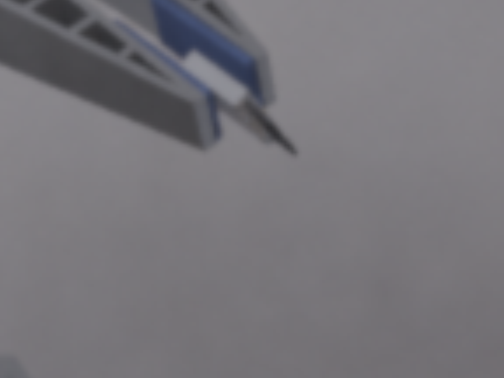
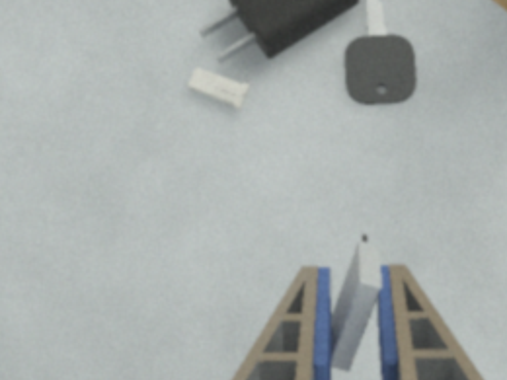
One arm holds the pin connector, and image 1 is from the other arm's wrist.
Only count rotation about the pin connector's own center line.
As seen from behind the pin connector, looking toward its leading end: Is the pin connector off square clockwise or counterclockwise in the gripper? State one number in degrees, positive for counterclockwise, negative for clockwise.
-19
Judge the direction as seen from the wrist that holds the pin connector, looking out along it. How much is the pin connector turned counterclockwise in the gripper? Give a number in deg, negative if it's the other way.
-19
